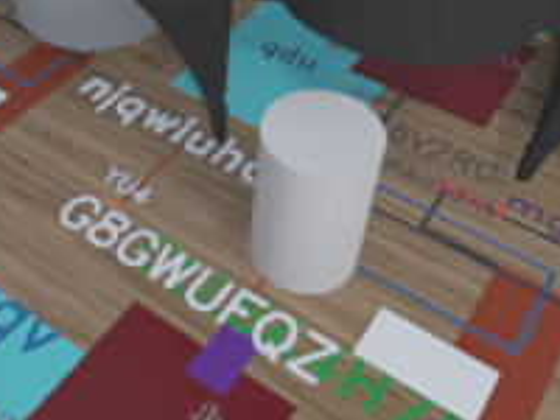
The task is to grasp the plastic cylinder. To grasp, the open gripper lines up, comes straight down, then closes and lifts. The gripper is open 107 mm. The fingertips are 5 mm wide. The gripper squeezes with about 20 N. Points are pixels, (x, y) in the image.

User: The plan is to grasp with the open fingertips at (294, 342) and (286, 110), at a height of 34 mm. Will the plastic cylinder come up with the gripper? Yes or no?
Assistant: Yes
